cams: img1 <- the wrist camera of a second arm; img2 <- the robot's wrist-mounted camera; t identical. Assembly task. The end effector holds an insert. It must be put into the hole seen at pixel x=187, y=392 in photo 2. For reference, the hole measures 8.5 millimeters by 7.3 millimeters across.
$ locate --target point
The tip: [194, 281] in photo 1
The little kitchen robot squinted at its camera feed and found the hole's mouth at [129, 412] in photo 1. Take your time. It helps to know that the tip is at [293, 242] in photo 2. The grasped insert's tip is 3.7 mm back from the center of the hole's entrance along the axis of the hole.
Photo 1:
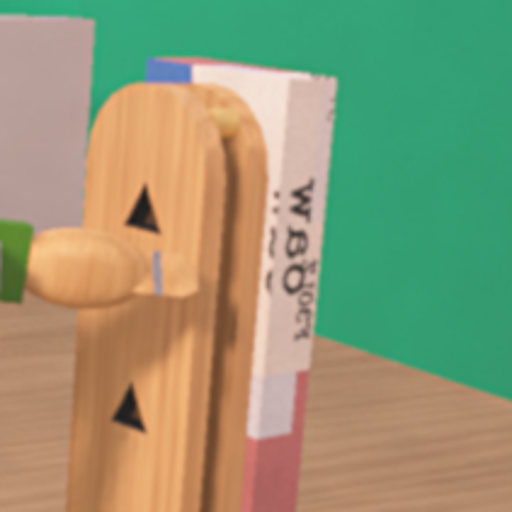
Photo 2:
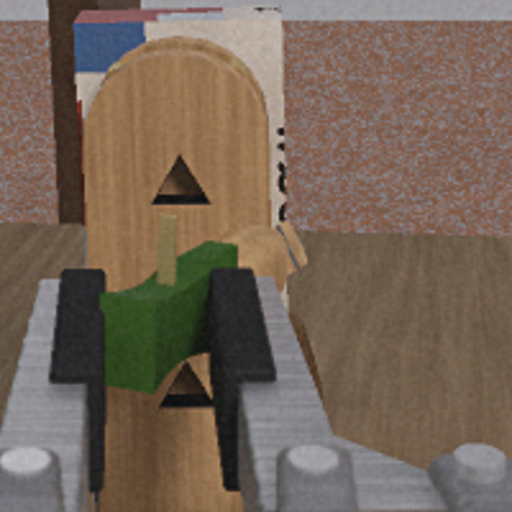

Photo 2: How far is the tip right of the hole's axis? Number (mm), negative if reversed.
15.3
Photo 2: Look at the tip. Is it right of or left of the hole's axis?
Right
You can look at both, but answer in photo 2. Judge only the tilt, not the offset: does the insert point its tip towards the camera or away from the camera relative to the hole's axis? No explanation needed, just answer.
Away
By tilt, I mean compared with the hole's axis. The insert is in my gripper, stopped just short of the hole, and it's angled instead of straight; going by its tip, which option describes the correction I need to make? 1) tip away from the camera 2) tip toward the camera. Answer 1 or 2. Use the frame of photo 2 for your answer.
2
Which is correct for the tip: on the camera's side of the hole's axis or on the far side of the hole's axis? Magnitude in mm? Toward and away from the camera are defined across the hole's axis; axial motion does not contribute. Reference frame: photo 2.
Camera's side, 26.5 mm
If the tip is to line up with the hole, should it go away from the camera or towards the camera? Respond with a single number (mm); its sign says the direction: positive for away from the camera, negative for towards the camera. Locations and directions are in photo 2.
26.5
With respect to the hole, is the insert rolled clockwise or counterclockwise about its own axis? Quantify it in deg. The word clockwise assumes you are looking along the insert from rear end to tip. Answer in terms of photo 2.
Clockwise, 2°
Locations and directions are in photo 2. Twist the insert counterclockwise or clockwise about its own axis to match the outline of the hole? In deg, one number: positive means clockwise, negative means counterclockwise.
-2
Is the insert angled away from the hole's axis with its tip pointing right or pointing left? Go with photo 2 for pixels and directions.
Right
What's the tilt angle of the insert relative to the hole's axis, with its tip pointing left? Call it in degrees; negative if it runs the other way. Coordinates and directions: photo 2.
-21
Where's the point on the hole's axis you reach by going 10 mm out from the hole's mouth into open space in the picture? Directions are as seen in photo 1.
[83, 420]
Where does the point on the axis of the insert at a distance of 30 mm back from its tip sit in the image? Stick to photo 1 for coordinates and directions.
[8, 261]
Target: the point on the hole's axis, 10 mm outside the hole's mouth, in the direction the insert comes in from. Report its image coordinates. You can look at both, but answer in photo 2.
[184, 421]
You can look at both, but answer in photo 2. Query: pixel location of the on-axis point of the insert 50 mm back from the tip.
[148, 329]
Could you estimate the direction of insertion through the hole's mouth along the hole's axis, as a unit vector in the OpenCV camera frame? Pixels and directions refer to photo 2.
[0.09, -0.19, 0.98]
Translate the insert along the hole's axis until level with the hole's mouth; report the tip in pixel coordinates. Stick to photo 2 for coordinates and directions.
[292, 233]
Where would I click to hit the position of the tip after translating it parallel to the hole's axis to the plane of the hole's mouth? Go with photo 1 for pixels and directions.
[212, 279]
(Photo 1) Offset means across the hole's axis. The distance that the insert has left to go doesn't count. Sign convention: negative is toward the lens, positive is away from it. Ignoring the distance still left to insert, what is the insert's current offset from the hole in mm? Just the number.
-23.9
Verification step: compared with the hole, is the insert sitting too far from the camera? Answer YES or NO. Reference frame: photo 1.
NO
